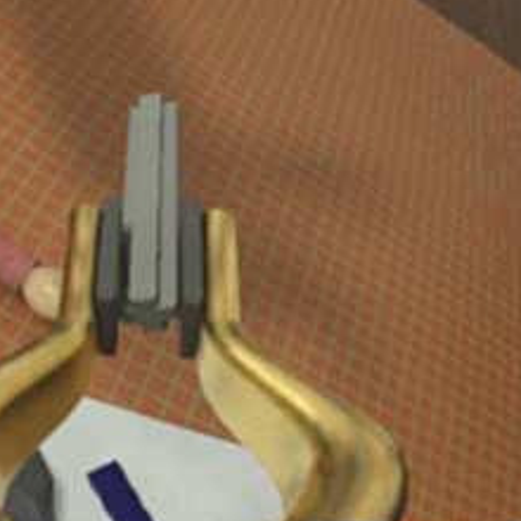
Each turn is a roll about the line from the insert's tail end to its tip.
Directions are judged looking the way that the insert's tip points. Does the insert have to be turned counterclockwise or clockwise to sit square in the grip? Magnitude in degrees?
14° clockwise
